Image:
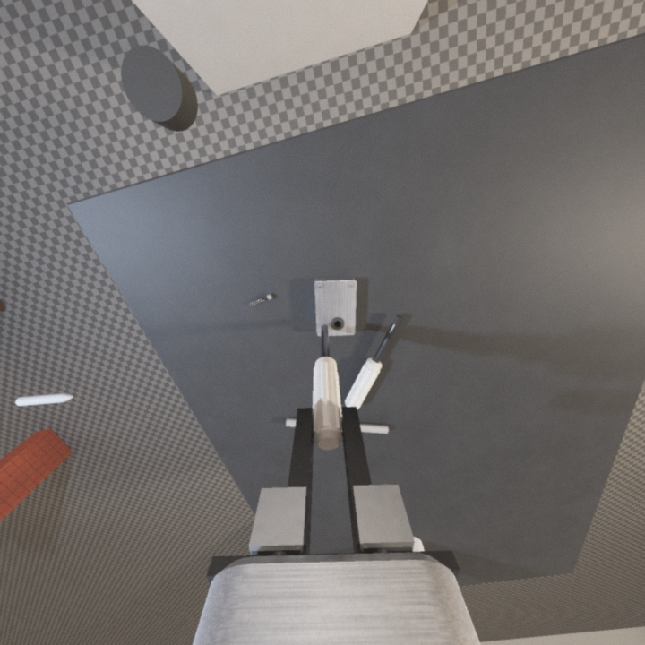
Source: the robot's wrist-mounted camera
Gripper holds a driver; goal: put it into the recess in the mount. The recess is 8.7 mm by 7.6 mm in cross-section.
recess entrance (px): (337, 324)
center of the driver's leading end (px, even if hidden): (324, 327)
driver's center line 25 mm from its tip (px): (324, 340)
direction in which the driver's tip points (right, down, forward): [-0.01, -0.50, 0.87]
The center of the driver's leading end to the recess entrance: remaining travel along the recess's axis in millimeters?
Can't tell exactly from this far: roughly 0 to 5 mm. A closer look would help.
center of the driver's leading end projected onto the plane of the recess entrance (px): (324, 326)
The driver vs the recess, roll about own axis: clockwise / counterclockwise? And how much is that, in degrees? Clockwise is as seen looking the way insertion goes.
Can't tell exactly from this view: somewhere between 21 degrees clockwise and 15 degrees counterclockwise. A closer look or another angle would help.
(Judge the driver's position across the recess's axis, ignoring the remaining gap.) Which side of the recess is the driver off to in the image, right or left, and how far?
Left, 14.3 mm
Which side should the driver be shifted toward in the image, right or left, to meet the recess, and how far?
Right, 14.3 mm
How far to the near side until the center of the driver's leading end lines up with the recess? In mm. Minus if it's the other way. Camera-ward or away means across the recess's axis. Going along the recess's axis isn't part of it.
+1.5
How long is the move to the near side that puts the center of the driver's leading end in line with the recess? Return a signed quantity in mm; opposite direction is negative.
+1.5
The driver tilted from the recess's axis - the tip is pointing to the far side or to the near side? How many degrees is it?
6 degrees to the near side
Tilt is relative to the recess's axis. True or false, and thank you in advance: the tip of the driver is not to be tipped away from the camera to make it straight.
False
